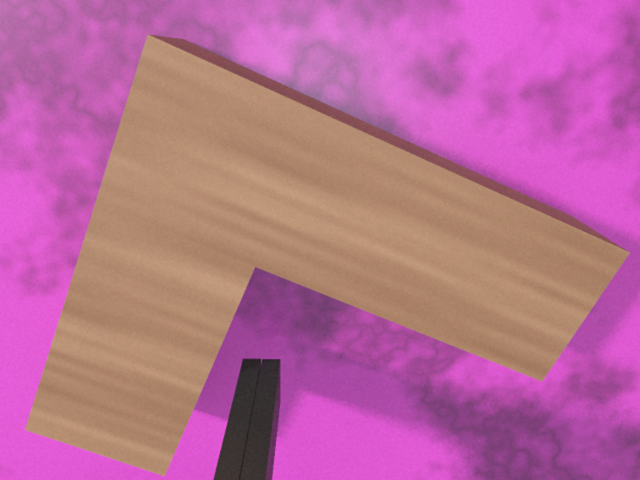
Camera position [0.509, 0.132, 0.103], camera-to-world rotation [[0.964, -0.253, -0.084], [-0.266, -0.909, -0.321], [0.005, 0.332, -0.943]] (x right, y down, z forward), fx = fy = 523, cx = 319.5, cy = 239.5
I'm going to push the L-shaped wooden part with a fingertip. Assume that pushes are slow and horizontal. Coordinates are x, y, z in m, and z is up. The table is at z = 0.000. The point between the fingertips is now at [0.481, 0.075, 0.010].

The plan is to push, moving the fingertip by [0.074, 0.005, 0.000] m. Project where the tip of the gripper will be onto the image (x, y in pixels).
[619, 269]

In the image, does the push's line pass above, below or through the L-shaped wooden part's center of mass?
Below it

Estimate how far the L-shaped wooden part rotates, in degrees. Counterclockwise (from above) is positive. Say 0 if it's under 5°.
18

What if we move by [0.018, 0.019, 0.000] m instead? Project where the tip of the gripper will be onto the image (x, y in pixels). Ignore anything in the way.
[322, 276]
